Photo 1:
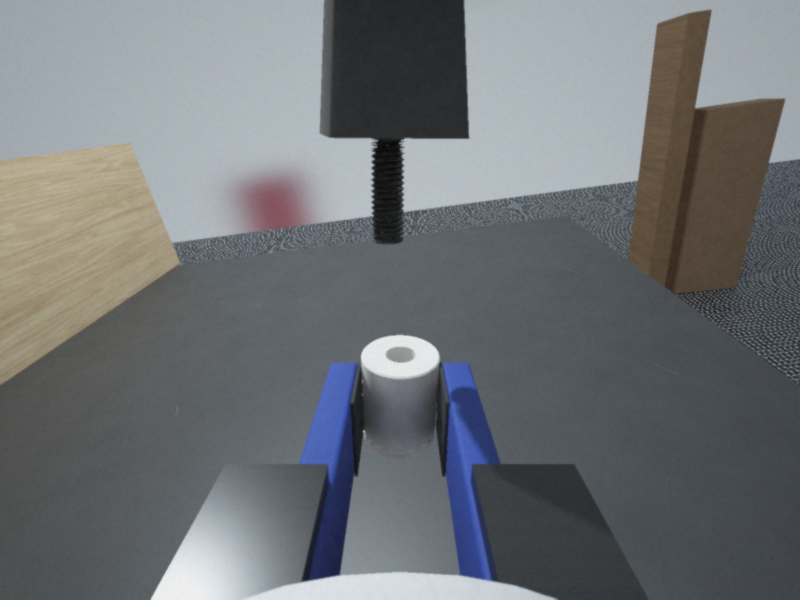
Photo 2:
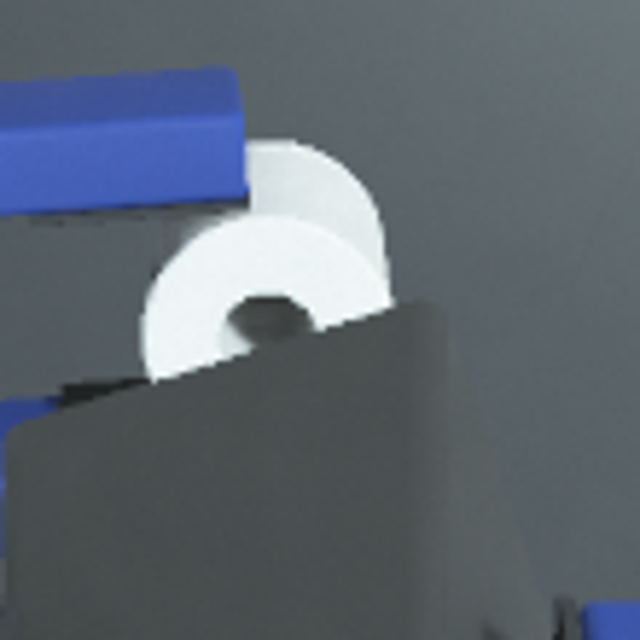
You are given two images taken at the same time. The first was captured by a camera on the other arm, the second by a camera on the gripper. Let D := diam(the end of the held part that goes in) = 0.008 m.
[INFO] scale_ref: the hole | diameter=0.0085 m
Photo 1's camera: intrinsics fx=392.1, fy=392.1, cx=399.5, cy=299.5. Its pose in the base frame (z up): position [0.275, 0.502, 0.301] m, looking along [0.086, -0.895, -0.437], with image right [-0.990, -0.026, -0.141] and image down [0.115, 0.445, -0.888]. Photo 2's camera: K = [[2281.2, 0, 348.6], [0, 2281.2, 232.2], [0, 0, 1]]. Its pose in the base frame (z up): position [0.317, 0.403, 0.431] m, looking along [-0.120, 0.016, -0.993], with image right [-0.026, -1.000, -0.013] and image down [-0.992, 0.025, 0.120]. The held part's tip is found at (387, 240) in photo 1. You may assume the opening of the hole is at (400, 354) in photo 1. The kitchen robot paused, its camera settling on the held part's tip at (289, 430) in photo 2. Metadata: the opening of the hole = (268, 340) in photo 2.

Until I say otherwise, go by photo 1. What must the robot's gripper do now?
Shift the held part 4 mm to the right and 2 mm toward the viewer. Then push it straight in.
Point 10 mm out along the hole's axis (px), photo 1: (401, 322)
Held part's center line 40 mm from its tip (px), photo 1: (387, 49)
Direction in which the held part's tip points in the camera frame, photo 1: [-0.01, 0.91, 0.42]
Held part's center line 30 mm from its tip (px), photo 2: (288, 614)
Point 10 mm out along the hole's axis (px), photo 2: (267, 379)
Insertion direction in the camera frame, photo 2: [-0.02, -0.27, 0.96]
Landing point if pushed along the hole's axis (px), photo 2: (289, 297)
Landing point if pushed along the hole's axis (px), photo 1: (387, 350)
